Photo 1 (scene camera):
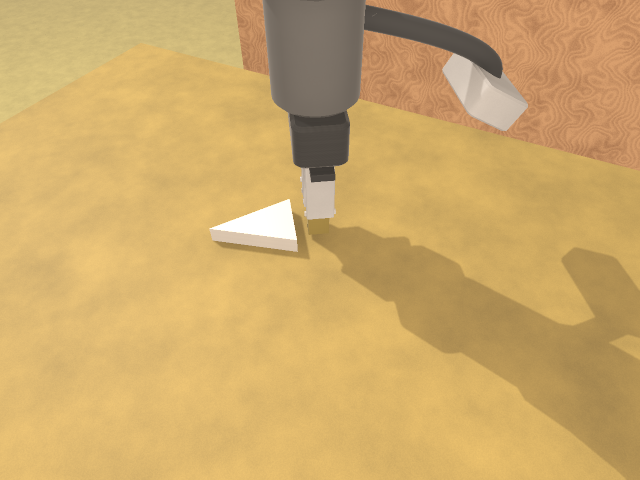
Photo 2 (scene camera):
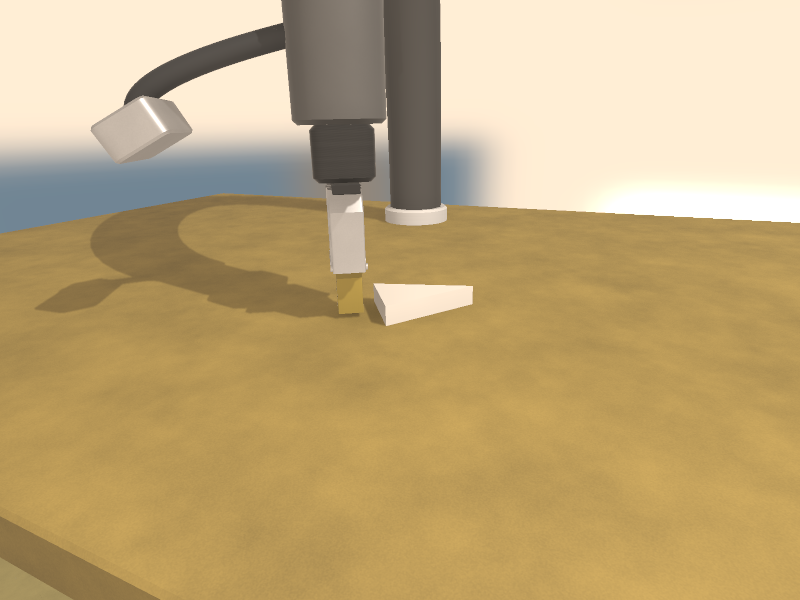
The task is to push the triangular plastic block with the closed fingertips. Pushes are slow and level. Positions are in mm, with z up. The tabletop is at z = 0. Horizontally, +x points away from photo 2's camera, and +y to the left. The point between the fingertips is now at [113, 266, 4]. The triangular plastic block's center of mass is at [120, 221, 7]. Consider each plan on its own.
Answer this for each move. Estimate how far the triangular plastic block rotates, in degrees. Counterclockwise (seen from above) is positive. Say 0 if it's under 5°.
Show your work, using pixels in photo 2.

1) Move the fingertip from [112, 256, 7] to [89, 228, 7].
Center of mass: [411, 300]
Path: [363, 305] to [401, 316]
Looking along the push, its line passes 28 mm right of the center of mass.
Pushing on the right turns it counterclockwise.
Answer: 28

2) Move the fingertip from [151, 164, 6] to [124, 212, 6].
Center of mass: [411, 300]
Path: [480, 287] to [421, 300]
Looking along the push, its line passes 1 mm left of the center of mass.
The fingertip meets that side 52° from head-on, so it slides along it, and the force ends up left of the center of mass.
That turns it clockwise.
Answer: -31

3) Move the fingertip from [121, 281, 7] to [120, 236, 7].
Center of mass: [411, 300]
Path: [331, 302] to [391, 301]
The line of the push goes through the center of mass.
That leaves almost no lever to turn it.
Answer: 0

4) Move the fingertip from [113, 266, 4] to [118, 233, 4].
Center of mass: [411, 300]
Path: [350, 308] to [394, 305]
The line of the push goes through the center of mass.
That leaves almost no lever to turn it.
Answer: 0

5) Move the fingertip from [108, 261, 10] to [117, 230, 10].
Center of mass: [411, 300]
Path: [355, 304] to [398, 299]
The line of the push goes through the center of mass.
That leaves almost no lever to turn it.
Answer: 0

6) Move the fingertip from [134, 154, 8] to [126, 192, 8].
Center of mass: [411, 300]
Path: [496, 291] to [448, 296]
The line of the push goes through the center of mass.
That leaves almost no lever to turn it.
Answer: 0
